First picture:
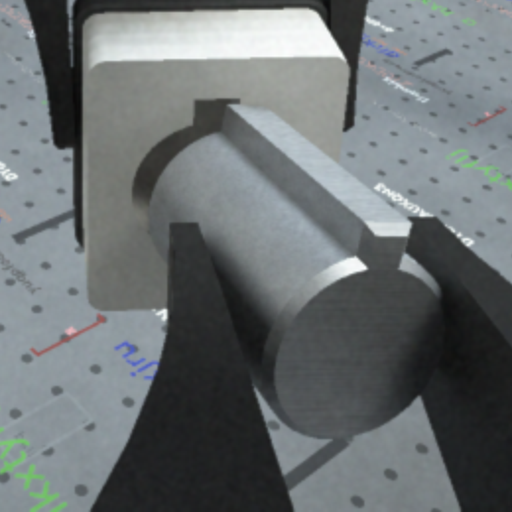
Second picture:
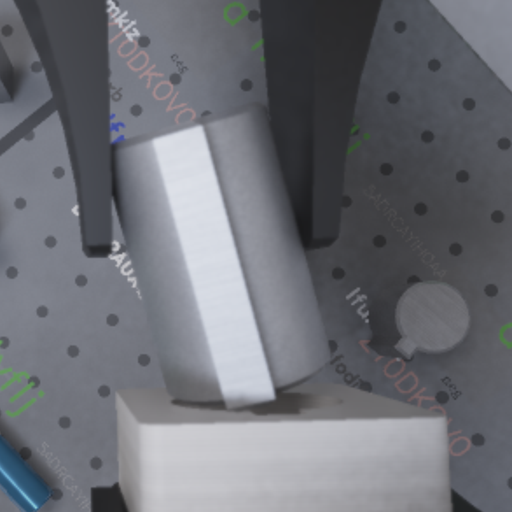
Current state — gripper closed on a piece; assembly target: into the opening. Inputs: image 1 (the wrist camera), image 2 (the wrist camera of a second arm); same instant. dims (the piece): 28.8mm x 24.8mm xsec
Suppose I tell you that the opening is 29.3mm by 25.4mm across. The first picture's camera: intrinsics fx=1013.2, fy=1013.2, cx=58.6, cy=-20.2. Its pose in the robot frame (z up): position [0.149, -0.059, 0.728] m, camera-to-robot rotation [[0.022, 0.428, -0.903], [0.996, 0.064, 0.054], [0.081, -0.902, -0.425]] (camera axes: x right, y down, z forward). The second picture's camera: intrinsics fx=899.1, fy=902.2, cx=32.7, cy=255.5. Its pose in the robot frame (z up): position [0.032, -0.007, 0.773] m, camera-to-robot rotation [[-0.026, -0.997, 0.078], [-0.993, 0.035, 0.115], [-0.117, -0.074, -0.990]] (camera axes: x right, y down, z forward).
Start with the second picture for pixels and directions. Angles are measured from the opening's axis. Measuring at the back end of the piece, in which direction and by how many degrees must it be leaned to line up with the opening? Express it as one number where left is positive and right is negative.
-12°
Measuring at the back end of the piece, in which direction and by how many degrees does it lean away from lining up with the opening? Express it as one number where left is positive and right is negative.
+12°
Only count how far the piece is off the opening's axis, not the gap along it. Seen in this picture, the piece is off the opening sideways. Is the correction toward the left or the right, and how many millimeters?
Toward the right, 0.8 mm
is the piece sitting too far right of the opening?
no
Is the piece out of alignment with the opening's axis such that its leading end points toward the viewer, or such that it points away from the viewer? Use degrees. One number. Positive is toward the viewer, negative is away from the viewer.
-11
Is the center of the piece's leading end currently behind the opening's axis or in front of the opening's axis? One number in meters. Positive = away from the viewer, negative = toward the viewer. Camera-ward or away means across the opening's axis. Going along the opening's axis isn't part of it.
-0.0005
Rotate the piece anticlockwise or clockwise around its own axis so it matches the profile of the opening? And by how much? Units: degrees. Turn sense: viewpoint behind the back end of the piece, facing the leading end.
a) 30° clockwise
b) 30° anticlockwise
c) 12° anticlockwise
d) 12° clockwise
c
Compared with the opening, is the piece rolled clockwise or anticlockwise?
clockwise
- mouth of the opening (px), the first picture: (212, 190)
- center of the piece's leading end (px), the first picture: (221, 202)
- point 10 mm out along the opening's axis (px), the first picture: (223, 230)
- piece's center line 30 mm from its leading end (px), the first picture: (320, 309)
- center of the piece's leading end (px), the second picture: (248, 377)
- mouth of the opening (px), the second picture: (254, 400)
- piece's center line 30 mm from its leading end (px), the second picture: (196, 185)
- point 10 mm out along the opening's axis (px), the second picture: (252, 334)
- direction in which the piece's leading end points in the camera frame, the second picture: [0.28, 0.96, 0.09]
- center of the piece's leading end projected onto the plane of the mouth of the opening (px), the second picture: (249, 401)
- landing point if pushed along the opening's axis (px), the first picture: (217, 188)
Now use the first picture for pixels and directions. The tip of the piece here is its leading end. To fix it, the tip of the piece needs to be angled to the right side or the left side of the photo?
It needs to be angled to the right side.
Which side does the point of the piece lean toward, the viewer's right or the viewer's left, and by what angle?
The viewer's left, 16°
